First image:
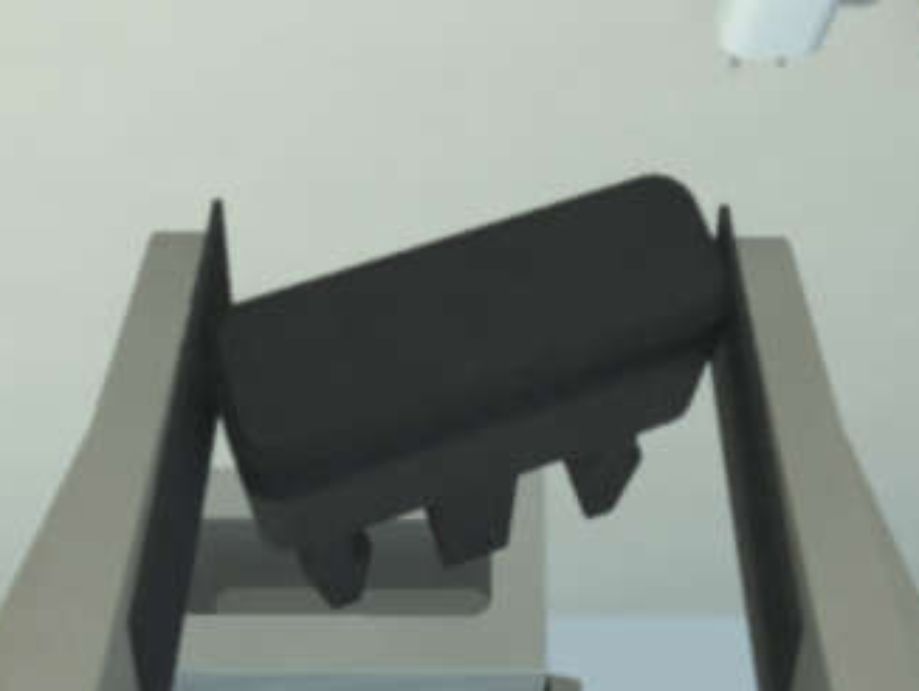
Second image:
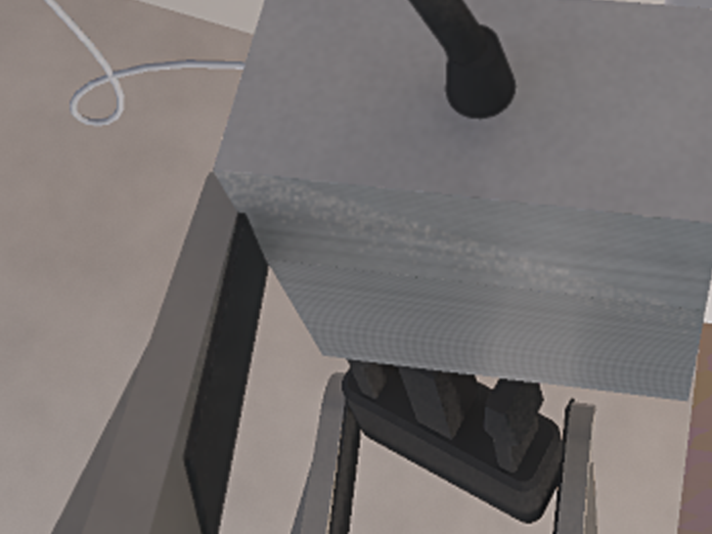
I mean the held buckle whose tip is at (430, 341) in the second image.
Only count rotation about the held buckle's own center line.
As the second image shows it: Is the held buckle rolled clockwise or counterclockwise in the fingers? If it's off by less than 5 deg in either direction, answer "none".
Clockwise
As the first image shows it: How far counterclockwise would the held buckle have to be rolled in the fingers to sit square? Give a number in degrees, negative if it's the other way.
-20
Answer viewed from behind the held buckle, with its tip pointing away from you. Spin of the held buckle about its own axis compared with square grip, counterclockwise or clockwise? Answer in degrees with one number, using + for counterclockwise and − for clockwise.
+20
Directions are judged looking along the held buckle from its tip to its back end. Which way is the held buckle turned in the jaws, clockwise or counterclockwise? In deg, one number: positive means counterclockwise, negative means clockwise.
-20
